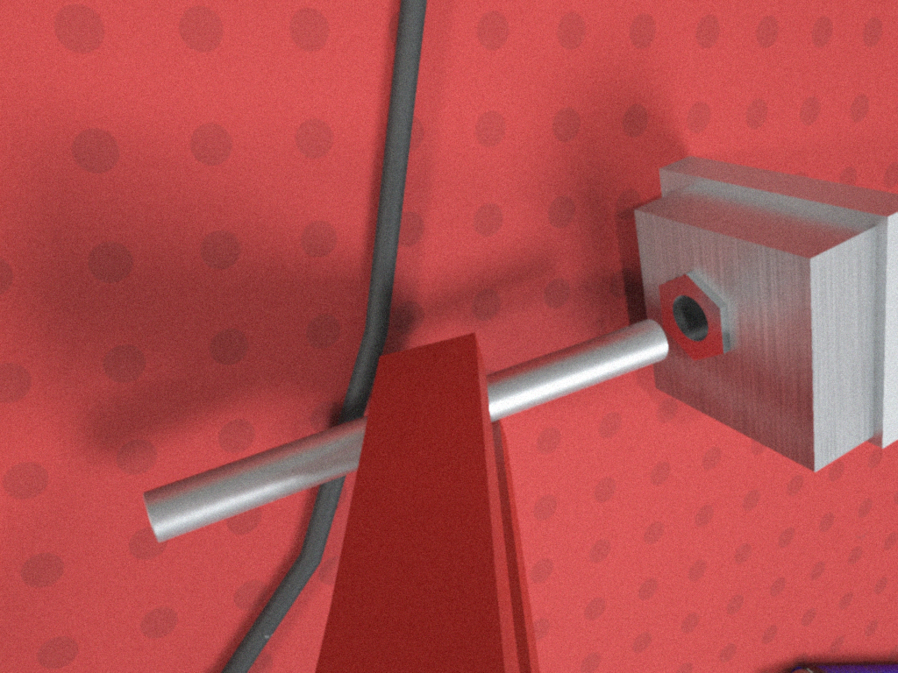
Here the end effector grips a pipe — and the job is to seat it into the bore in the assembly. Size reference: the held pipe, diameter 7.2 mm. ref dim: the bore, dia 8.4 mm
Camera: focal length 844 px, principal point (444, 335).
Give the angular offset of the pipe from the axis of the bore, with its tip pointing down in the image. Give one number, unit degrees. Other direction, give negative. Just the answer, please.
6
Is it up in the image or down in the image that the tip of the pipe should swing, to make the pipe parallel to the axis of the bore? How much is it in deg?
6° up
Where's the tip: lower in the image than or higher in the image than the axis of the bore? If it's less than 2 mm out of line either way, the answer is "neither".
neither
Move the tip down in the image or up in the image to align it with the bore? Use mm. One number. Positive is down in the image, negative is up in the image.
-0.5
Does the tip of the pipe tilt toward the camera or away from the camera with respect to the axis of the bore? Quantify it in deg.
1° toward
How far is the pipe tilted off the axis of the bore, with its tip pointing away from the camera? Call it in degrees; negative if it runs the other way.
-1
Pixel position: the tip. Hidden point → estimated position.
(654, 339)
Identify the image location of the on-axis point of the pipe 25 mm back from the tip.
(522, 386)
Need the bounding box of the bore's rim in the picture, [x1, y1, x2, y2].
[672, 295, 708, 341]
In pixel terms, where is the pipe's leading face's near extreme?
(664, 334)
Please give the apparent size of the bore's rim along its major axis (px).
50
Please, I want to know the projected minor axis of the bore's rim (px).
30
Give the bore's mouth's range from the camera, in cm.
14.8 cm
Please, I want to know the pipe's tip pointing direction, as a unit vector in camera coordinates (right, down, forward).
[0.90, -0.29, 0.31]
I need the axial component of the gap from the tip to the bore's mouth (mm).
7.7
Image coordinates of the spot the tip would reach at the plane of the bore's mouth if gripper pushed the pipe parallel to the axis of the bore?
(689, 322)
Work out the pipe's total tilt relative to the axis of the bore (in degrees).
6
